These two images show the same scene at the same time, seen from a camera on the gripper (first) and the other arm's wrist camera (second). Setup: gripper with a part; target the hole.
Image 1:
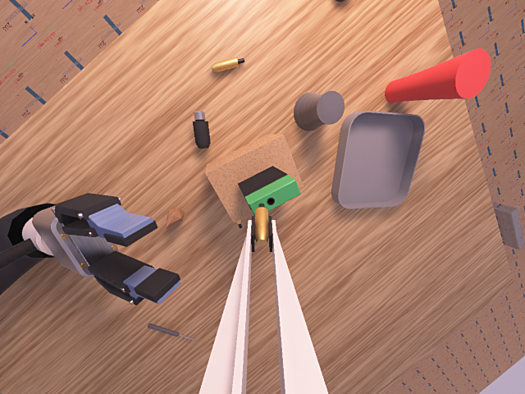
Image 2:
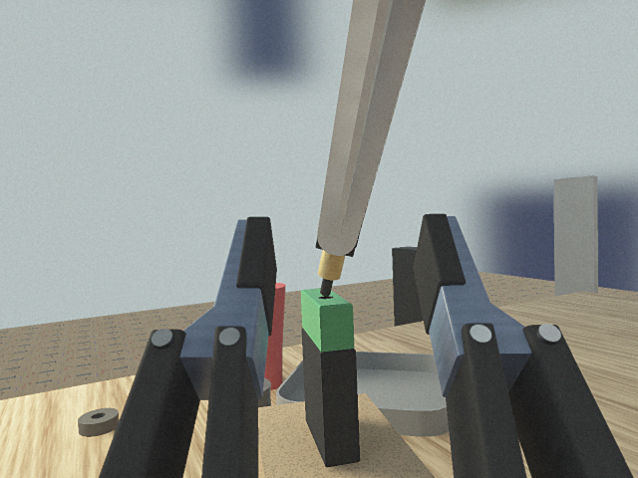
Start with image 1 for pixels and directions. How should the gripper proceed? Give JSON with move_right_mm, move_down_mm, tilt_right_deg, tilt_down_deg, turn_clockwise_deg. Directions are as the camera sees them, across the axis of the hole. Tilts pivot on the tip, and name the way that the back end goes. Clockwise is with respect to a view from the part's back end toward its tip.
{"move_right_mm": 10.1, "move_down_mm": -1.5, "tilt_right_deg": 12, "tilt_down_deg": -16, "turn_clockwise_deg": 0}

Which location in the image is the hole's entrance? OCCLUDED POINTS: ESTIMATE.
(270, 201)

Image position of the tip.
(261, 204)

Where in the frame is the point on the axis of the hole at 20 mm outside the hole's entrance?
(277, 208)

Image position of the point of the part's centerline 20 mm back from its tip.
(261, 218)

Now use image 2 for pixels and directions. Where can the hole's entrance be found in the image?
(326, 297)

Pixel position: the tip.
(324, 294)

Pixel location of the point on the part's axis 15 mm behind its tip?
(330, 267)

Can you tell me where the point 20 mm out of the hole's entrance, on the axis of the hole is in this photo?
(324, 260)

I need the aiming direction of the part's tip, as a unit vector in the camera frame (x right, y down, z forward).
[-0.19, 0.93, 0.33]

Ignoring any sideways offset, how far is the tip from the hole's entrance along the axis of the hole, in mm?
4 mm

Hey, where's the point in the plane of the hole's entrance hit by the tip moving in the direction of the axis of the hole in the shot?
(325, 301)

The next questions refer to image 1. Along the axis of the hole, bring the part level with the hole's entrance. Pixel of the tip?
(260, 203)
